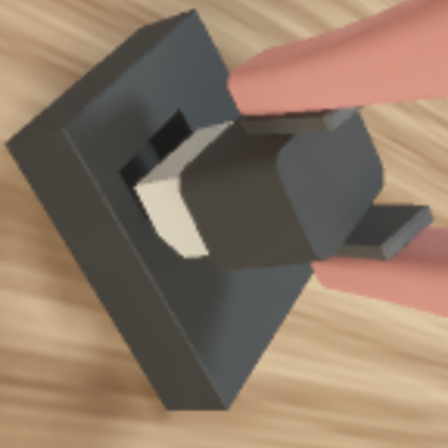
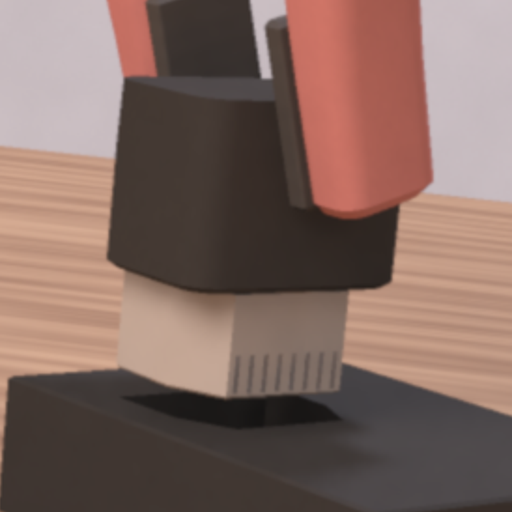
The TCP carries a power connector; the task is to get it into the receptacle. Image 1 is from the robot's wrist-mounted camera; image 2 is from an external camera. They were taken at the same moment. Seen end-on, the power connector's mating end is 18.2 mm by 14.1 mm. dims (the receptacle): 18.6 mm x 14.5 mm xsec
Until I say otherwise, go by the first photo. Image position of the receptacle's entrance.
(171, 176)
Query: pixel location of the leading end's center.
(186, 196)
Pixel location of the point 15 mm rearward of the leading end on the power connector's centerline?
(263, 182)
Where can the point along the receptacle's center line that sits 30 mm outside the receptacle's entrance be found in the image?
(331, 145)
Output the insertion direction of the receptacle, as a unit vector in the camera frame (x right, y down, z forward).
[-0.73, 0.21, 0.65]
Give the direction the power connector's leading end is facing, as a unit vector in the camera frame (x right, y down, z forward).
[-0.73, 0.21, 0.65]
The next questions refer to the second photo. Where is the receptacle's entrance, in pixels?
(241, 407)
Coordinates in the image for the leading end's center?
(238, 379)
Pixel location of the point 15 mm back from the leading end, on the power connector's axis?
(254, 220)
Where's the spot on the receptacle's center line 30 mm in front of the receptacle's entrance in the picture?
(272, 91)
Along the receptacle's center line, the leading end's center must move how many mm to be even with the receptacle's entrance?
3.4 mm
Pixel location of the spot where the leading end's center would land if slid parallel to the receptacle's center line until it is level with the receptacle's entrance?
(235, 415)
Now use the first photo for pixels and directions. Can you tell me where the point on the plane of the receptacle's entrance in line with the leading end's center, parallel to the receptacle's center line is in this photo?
(170, 199)
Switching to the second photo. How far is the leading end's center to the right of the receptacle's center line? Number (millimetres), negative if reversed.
-0.5
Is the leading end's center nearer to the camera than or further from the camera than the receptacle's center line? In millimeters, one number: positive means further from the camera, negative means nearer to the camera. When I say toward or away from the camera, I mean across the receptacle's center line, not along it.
-3.6
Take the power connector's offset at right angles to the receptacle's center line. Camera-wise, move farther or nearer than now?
Farther
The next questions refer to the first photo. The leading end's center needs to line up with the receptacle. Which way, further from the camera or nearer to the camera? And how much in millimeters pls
1.4 mm further
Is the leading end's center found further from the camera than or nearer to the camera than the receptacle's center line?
nearer
